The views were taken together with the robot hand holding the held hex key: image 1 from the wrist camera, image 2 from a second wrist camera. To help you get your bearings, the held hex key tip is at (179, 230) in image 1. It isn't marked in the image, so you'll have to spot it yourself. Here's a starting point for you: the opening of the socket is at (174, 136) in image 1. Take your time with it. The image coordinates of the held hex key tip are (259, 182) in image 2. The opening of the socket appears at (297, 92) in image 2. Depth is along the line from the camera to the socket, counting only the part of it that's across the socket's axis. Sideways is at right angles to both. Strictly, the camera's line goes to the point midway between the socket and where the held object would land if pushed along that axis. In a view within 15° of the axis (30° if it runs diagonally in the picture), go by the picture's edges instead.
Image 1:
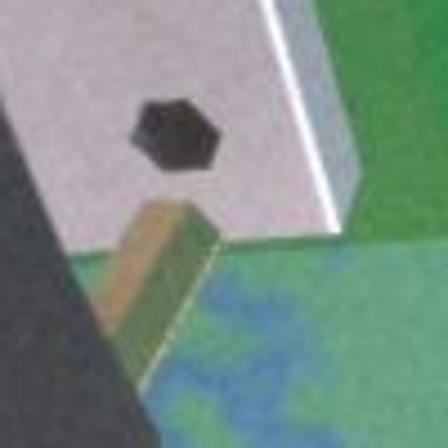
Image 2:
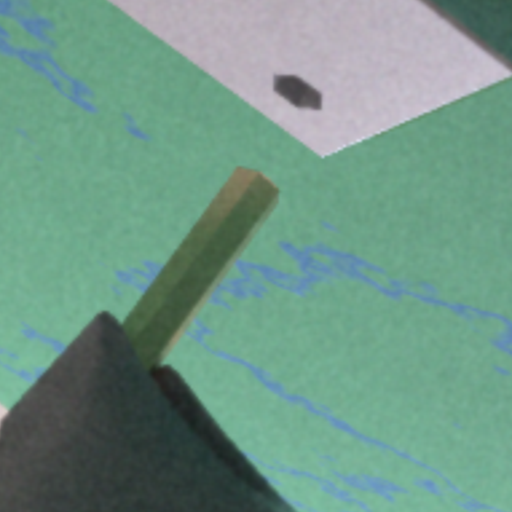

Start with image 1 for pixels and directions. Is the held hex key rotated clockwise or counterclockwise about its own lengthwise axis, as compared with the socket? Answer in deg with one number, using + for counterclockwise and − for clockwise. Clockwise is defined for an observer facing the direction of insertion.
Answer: -2

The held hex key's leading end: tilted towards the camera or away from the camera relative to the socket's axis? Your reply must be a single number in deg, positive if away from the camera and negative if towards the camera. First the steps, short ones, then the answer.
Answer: Leading end at (179, 230)
10 mm back along its center line: (124, 325)
If it were straight, that would be at (138, 319)
The difference has a component of 10.4 px away from the camera
At about 13.59 px/mm, that's 10.4 / 13.59 = 0.8 mm
Its rear end leans asin(0.8 / 10) = 5° that way, so its leading end points towards the camera
Final answer: -5

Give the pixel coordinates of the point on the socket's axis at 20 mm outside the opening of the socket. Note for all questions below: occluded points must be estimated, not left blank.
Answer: (90, 306)

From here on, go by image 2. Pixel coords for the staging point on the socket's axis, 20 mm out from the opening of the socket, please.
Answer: (196, 261)

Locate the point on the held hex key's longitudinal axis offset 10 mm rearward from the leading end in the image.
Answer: (201, 261)

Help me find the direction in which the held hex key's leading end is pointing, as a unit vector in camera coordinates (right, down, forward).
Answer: [0.59, -0.79, 0.16]

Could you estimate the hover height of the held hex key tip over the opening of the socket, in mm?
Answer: 9.1

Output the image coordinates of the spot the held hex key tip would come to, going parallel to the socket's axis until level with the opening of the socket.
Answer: (304, 107)

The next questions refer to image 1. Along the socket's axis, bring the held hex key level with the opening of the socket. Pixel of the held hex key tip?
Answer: (212, 157)
